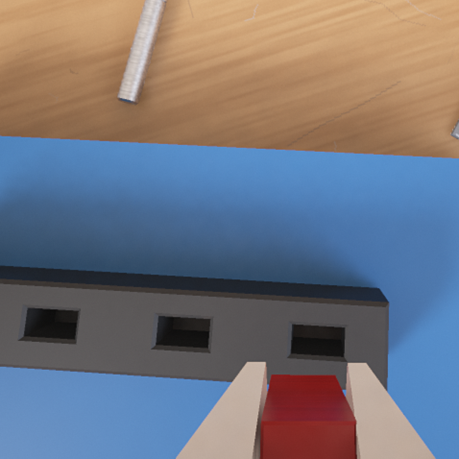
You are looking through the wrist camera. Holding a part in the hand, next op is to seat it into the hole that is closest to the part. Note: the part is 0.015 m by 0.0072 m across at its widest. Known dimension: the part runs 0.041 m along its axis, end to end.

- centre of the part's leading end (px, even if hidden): [303, 391]
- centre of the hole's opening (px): [318, 341]
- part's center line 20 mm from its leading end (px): [305, 413]
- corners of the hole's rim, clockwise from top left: [291, 324], [345, 328], [344, 358], [290, 354]
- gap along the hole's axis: 32 mm
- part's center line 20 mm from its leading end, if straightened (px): [300, 433]
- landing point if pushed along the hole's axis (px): [305, 348]

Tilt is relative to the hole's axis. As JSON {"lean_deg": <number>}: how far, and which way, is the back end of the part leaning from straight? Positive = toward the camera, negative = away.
{"lean_deg": 9.6}

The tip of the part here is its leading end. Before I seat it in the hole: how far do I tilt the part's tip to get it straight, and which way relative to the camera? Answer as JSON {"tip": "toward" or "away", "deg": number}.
{"tip": "toward", "deg": 9.6}

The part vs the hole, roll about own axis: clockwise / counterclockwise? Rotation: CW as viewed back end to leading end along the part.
counterclockwise

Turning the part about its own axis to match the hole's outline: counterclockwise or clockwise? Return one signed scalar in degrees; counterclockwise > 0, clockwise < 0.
-2.7

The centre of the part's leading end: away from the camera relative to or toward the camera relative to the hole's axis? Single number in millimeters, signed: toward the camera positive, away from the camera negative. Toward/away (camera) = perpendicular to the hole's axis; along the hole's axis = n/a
-2

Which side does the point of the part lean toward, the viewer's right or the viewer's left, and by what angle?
The viewer's left, 2.4°
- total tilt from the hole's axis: 9.9°
